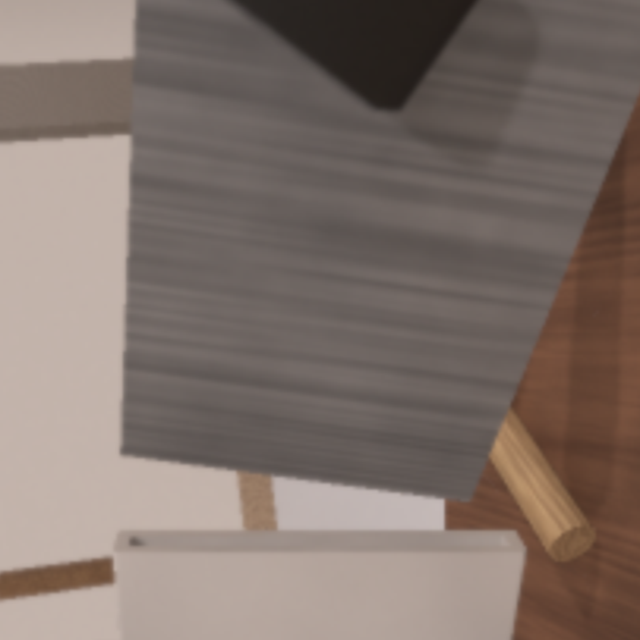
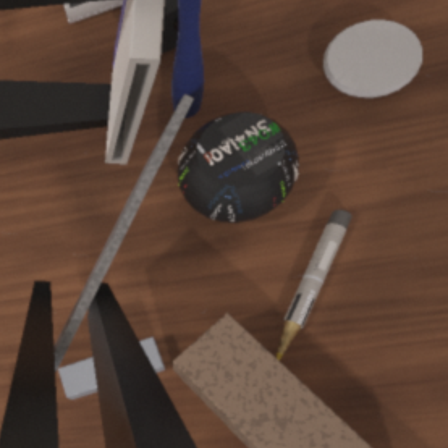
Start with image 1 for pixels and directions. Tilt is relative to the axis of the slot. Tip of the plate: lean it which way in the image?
Right

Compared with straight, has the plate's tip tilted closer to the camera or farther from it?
Farther from the camera.

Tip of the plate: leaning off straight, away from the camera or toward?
Away

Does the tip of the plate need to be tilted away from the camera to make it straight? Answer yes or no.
no

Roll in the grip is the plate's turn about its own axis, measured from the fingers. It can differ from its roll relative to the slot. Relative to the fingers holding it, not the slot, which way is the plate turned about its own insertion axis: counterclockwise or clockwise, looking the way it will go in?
Counterclockwise

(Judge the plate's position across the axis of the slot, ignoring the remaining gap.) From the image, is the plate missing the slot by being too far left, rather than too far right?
Yes

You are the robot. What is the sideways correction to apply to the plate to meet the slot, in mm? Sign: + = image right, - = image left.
+3.1 mm

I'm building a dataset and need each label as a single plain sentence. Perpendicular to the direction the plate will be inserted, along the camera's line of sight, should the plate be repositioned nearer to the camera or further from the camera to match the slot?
It should be repositioned nearer to the camera.

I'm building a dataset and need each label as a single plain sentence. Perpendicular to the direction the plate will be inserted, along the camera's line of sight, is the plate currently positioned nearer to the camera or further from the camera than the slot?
It is positioned further from the camera.

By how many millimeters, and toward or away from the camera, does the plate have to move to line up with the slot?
10.6 mm toward the camera.

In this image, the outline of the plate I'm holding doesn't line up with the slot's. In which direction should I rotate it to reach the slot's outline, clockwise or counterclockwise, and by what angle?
Counterclockwise, 2°.
